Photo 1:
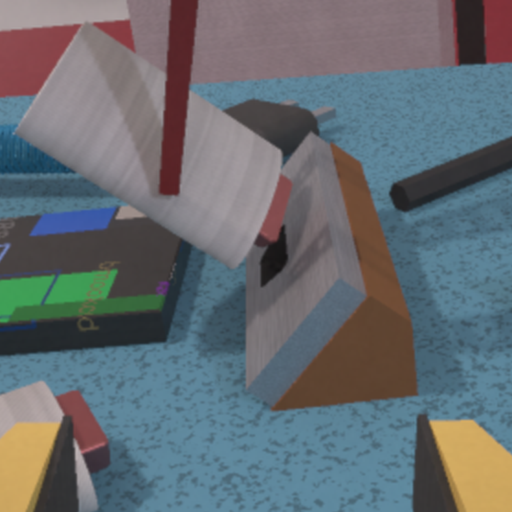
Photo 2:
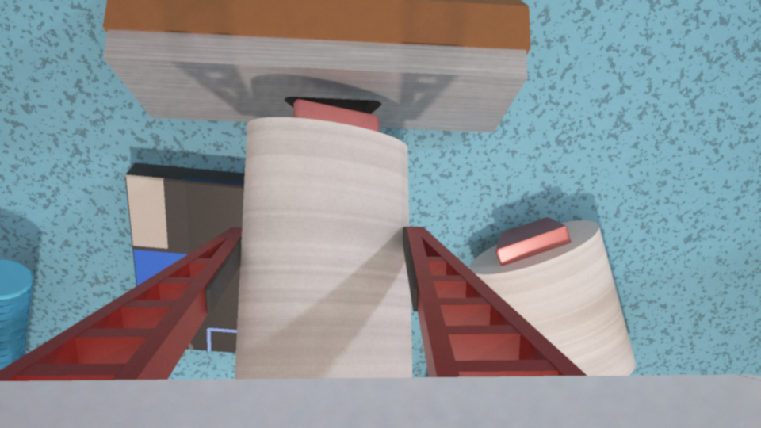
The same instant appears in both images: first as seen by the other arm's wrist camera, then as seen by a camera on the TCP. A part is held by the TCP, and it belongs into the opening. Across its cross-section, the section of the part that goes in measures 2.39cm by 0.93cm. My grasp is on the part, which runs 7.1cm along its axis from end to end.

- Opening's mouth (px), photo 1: [273, 257]
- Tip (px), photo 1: [276, 219]
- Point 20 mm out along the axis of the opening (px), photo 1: [213, 218]
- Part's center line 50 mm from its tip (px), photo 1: [120, 118]
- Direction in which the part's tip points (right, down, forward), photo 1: [0.82, 0.53, 0.23]
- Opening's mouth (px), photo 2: [333, 107]
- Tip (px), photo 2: [332, 114]
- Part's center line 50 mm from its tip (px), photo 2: [329, 305]
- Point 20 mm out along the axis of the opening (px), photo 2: [330, 175]
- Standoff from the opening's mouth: 6.2 mm
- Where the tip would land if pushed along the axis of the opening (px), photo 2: [333, 92]
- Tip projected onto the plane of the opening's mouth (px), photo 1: [294, 231]
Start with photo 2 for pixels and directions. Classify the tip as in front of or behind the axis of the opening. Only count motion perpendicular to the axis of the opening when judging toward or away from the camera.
In front
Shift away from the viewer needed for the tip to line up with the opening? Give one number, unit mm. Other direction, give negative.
9.7
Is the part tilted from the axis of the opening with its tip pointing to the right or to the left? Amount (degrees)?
Left, 2 degrees
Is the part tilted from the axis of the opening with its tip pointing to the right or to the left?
Left
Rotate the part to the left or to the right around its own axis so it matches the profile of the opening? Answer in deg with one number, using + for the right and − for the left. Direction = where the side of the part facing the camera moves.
-25
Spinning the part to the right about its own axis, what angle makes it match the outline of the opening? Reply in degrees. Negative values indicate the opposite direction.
-25
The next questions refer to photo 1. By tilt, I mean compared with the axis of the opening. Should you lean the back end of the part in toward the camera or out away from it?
away
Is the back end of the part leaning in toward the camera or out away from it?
toward
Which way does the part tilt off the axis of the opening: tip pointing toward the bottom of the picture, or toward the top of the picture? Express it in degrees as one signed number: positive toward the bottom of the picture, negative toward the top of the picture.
-1
